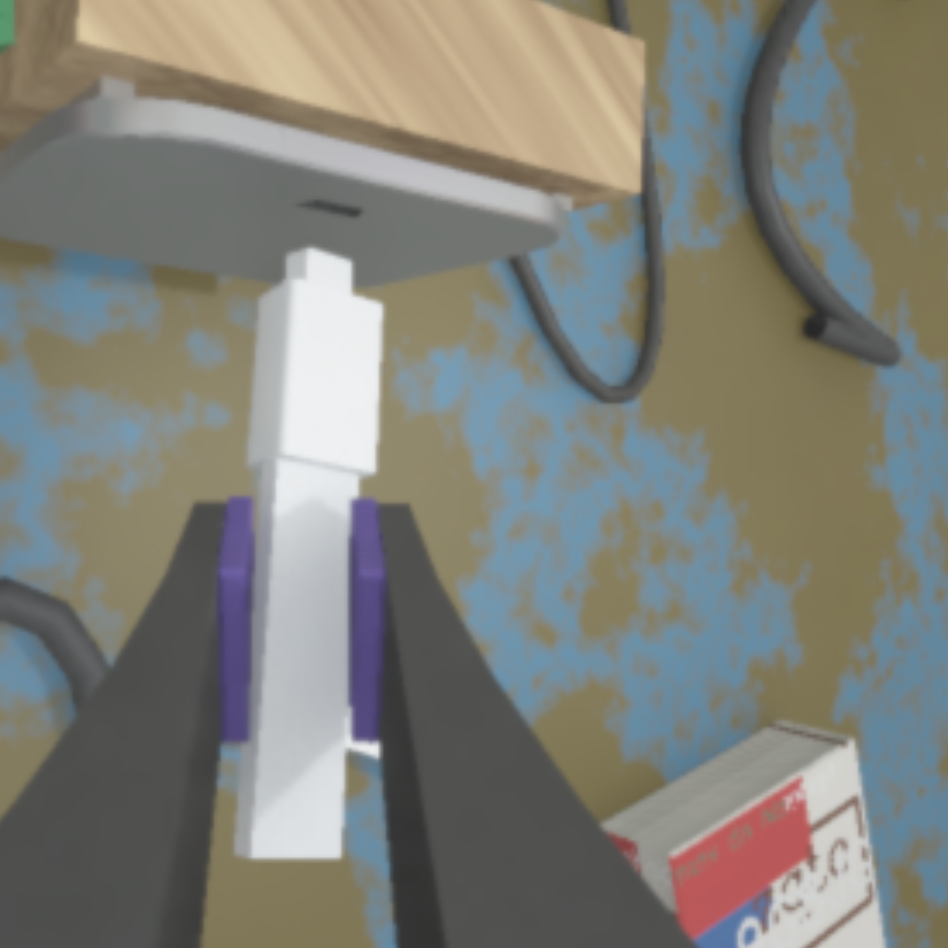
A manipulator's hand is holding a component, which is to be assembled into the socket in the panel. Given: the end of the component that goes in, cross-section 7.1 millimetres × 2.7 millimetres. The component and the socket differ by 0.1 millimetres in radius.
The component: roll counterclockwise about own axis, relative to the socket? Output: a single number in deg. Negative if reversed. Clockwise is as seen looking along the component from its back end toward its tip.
1
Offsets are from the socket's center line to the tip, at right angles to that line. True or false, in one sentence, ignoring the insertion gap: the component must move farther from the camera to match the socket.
True, it must move farther from the camera.
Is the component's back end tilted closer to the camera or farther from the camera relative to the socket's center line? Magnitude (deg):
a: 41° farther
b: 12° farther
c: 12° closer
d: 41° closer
c
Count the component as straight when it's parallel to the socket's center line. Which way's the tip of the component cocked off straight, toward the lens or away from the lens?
Away
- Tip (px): (323, 258)
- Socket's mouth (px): (333, 208)
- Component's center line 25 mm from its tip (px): (309, 496)
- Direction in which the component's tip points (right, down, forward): [0.06, -0.96, 0.28]
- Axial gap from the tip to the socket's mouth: 6.3 mm
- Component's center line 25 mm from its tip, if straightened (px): (311, 502)
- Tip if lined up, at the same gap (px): (330, 266)
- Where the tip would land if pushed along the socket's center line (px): (326, 198)
